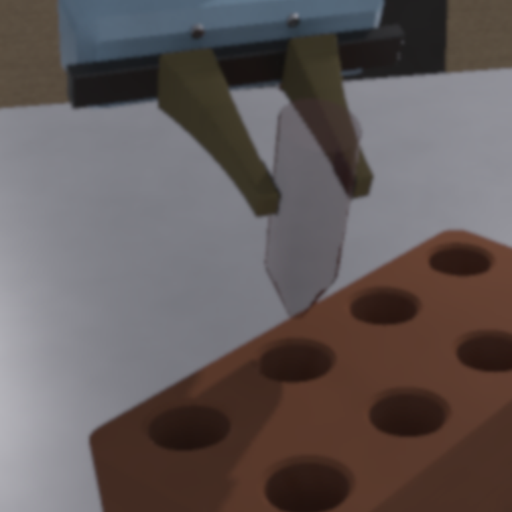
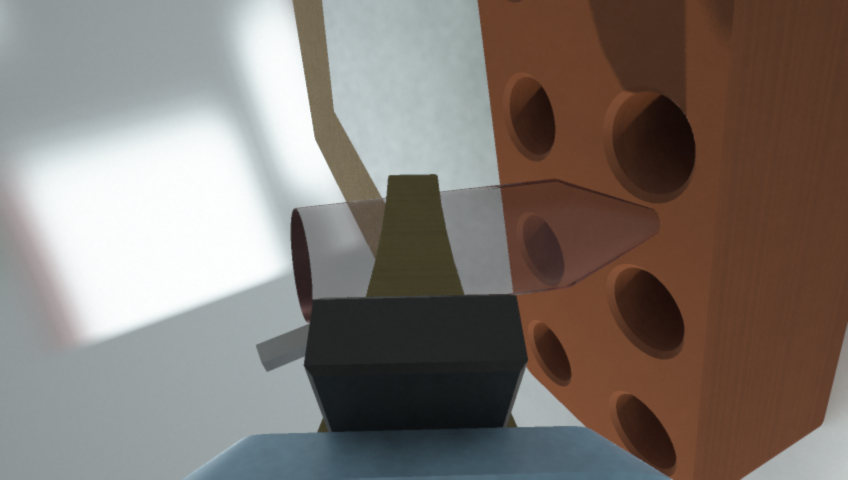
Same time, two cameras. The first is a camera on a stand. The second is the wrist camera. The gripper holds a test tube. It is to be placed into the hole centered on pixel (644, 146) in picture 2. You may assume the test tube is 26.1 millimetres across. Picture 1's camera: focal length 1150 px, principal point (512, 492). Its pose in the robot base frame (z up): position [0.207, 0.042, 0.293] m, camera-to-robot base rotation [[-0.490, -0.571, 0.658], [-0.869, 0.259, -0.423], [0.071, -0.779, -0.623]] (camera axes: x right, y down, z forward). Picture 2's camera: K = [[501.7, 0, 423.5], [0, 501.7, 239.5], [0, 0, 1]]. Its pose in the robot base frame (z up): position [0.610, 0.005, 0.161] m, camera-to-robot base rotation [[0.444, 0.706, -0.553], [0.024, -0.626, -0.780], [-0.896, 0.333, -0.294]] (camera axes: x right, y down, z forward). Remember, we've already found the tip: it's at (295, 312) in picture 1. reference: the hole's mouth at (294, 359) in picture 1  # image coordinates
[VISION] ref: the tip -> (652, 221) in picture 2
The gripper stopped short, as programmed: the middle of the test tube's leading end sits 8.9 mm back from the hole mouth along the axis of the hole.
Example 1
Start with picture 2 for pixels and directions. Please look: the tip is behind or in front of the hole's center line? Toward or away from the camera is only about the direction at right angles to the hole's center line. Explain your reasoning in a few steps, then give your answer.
Picture 2: tip at (652, 221), hole at (644, 146)
Picture 1: tip at (295, 312), hole at (294, 359)
Let g be the gap along the axis, d the offset away from picture 2's camera, and s the offset downward in picture 2
s ≈ 18.1 mm
In picture 2 it looks 3.8 mm out along the axis: 0.74 g + 0.67 d - 0.06 s = 3.8
In picture 1 it looks 1.5 mm across the axis (right is positive): 0.98 d + 0.21 s = 1.5
Solving: g = 8.7 mm, d = -2.3 mm
=> in front
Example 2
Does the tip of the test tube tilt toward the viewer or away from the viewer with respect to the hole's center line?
toward
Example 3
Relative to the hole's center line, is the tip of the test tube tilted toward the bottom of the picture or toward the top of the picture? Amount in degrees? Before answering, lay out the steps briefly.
Tip at (652, 221)
50 mm back along its center line: (449, 247)
If it were straight, that would be at (473, 297)
The difference has a component of 54.7 px toward the top of the picture
At about 4.51 px/mm, that's 54.7 / 4.51 = 12.1 mm
Its back end leans asin(12.1 / 50) = 14° that way, so its tip points toward the bottom of the picture
=> 14 deg down
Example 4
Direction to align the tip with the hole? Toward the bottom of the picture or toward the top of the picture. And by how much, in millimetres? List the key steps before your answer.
Tip at (652, 221), hole at (644, 146)
Gap along the axis ≈ 8.9 mm
Pushed straight in, it lands at (680, 210)
Its miss has a component of 72.3 px toward the bottom of the picture
Scale that way ≈ 4.0 px/mm
Offset = 72.3 / 4.0 = 18.1 mm
=> 18.1 mm up
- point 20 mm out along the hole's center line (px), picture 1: (291, 311)
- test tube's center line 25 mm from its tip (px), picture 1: (302, 262)
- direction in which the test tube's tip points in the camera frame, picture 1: [-0.24, 0.58, 0.78]
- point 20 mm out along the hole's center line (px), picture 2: (581, 169)
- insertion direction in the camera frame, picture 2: [0.90, -0.33, 0.29]
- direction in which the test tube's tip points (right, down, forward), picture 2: [0.99, -0.12, 0.09]
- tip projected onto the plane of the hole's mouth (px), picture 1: (296, 333)
